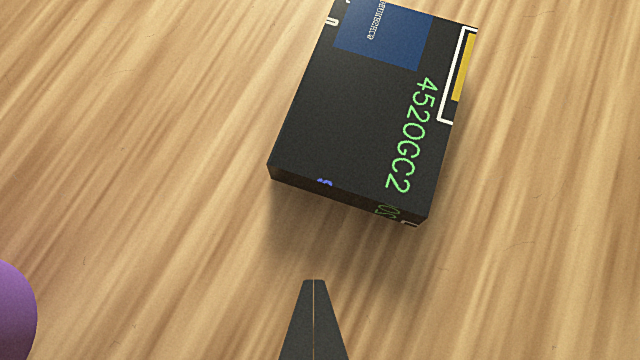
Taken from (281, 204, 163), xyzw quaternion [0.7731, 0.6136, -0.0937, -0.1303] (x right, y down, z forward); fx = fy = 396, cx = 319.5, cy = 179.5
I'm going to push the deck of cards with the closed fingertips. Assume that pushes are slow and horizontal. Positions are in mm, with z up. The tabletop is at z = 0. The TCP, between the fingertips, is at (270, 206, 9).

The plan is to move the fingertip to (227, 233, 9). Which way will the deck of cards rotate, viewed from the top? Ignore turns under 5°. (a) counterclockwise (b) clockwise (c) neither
c

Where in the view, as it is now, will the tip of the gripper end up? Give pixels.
(354, 161)

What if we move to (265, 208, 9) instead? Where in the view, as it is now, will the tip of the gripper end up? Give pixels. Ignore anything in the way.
(316, 268)

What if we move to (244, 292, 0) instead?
(491, 177)

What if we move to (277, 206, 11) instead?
(317, 301)

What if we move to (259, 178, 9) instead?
(236, 268)

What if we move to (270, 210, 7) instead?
(324, 280)
